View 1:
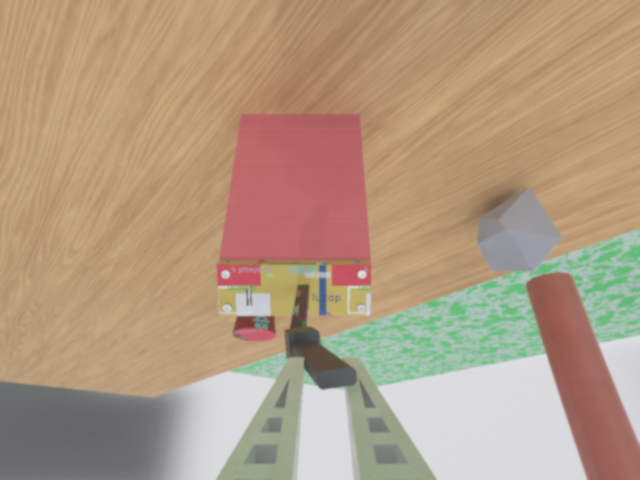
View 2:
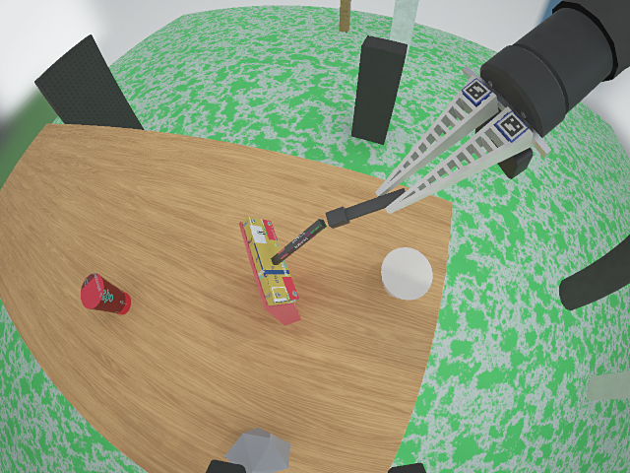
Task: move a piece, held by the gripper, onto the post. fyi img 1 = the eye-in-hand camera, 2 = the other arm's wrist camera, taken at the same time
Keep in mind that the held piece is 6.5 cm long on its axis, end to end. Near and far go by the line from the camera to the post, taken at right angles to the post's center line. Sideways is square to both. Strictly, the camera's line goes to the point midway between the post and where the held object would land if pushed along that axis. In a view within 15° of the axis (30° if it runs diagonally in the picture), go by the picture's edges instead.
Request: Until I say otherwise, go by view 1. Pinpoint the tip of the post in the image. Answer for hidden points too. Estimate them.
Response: [296, 340]
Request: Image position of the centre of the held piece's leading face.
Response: [299, 342]
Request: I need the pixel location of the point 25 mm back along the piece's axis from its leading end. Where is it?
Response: [309, 352]
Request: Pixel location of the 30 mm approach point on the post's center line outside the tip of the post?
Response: [291, 379]
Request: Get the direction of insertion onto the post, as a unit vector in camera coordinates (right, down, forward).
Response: [0.00, -0.20, 0.98]
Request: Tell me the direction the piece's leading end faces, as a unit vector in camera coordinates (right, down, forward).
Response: [-0.19, 0.12, 0.97]
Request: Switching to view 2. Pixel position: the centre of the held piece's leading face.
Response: [329, 220]
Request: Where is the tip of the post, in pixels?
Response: [322, 222]
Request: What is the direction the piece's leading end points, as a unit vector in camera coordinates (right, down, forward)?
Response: [-0.90, 0.31, 0.32]
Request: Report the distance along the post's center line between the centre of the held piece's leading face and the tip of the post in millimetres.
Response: 5.1 mm
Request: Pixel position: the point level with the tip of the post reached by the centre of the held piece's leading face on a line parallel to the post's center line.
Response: [324, 224]
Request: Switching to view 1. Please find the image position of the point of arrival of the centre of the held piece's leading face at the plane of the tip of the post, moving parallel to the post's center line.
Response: [300, 336]
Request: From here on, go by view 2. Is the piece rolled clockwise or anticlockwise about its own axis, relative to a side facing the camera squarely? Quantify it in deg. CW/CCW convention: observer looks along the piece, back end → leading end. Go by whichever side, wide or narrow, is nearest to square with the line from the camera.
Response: Hard to tell from this view: probably between 32 degrees clockwise and 0 degrees. A closer look or another angle would help.
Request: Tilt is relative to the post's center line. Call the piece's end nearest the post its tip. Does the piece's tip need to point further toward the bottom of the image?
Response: Yes
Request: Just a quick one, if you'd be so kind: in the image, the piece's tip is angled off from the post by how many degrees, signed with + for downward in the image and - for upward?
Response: -19°
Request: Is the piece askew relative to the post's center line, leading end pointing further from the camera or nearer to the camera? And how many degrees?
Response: 11 degrees nearer
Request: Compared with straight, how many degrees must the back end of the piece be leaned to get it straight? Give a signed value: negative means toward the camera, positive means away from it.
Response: -11°
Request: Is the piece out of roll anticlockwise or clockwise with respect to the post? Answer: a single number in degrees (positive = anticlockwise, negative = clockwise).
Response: +4
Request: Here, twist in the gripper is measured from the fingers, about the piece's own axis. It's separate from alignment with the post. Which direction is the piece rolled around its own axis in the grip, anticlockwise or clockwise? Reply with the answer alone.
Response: anticlockwise
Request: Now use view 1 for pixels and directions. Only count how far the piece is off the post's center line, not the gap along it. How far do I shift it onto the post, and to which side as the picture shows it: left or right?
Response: 1.1 mm to the left
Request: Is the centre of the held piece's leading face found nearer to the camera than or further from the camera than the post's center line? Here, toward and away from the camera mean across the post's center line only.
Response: nearer
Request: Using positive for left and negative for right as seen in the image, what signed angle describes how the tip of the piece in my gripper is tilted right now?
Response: 9°
